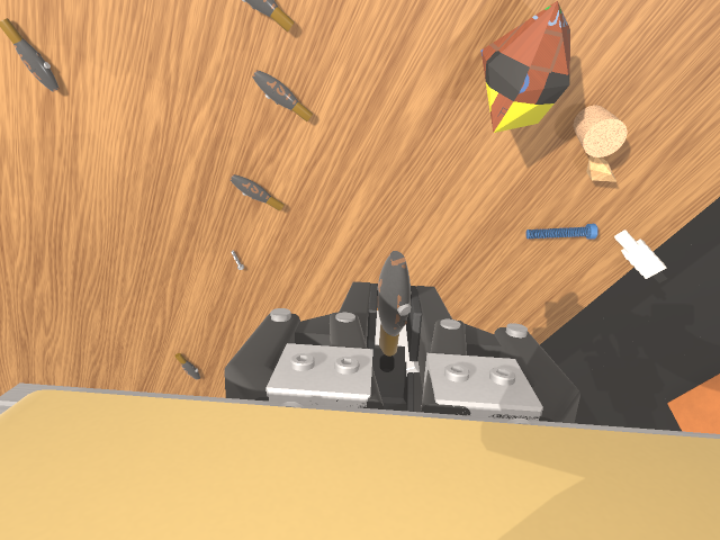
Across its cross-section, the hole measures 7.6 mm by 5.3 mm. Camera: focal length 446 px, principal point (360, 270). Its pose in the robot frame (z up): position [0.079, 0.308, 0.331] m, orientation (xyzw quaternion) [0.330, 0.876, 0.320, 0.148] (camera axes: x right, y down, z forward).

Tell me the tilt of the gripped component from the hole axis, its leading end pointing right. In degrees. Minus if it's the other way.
-2
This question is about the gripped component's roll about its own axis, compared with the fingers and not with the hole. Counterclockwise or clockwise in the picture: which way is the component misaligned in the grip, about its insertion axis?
counterclockwise
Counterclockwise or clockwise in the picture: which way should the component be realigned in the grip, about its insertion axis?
clockwise
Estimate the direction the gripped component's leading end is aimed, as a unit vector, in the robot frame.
[0.68, 0.72, -0.13]
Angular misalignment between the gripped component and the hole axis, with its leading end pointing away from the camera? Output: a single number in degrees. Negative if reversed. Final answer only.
3
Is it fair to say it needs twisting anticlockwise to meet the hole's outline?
No
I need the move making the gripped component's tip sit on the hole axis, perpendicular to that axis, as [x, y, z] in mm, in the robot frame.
[0.1, 0.0, 0.1]
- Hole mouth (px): (386, 362)
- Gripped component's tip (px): (387, 347)
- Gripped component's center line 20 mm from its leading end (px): (391, 312)
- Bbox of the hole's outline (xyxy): [379, 353, 394, 372]
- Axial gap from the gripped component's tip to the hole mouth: 10 mm
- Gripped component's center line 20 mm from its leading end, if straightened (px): (389, 309)
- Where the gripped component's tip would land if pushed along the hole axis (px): (387, 362)
